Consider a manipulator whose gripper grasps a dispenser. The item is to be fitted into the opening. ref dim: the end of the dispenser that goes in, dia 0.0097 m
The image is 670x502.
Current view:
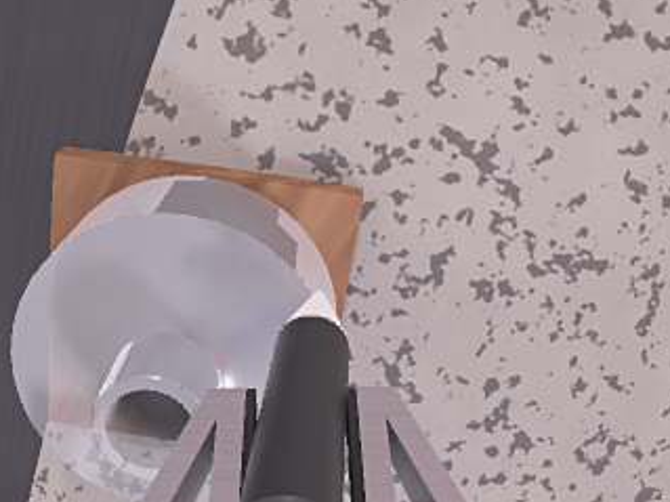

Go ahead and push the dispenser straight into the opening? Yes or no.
No. Tilt the dispenser's tail end 2 degrees to the right, pivoting on its tip. Shift the dispenser 22 mm to the left and 38 mm further from the camera. Then slide it straight in.
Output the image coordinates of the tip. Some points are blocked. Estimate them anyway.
(319, 296)
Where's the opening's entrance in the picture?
(150, 430)
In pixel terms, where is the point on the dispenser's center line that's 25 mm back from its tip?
(309, 372)
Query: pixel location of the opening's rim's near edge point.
(157, 391)
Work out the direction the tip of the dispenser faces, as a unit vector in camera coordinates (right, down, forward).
[0.05, -0.45, 0.89]
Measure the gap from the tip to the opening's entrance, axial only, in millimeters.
11
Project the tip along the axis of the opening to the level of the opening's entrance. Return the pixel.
(319, 272)
